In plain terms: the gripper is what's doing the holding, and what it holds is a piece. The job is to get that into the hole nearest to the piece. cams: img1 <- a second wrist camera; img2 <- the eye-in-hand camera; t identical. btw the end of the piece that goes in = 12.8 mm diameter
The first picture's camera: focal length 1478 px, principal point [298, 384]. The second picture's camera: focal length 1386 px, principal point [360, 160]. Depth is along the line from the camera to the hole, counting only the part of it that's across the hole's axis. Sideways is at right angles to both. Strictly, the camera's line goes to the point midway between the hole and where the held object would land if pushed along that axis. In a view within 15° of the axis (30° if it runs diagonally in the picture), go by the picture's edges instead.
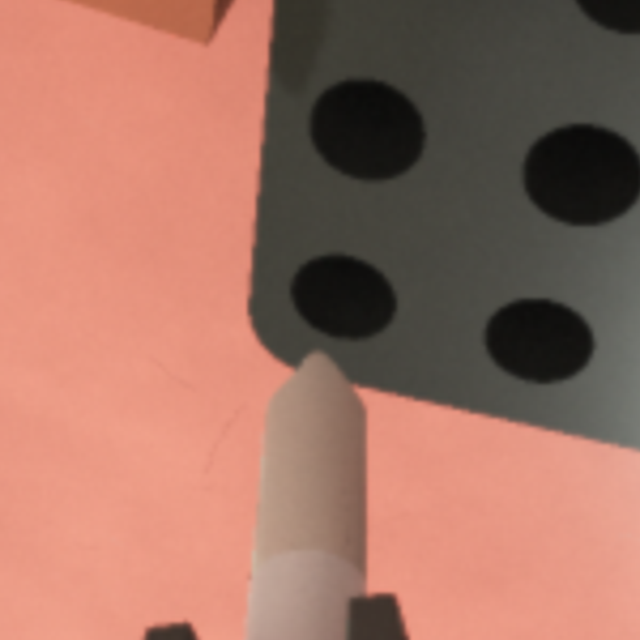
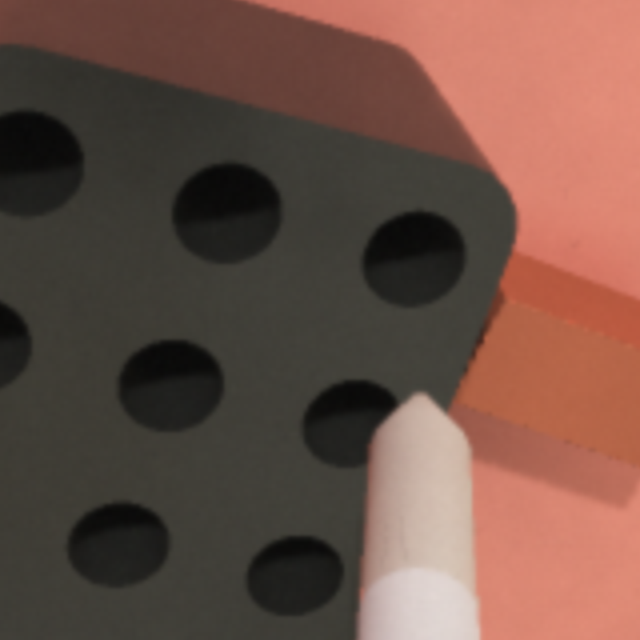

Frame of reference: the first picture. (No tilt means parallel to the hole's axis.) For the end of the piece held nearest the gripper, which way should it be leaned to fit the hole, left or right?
left

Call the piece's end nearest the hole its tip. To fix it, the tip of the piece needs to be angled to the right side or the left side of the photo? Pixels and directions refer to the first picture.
It needs to be angled to the right side.

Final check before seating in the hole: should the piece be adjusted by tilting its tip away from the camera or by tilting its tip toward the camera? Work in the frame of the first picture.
It should be adjusted by tilting its tip 7° toward the camera.

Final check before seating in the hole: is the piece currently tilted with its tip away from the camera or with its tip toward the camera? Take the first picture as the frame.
It is tilted with its tip 7° away from the camera.

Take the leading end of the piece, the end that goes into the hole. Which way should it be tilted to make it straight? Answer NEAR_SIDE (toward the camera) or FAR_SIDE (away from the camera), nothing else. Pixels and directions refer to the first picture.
NEAR_SIDE

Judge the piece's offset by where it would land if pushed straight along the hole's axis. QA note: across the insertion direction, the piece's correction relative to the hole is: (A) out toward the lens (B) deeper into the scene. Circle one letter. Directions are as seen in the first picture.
B
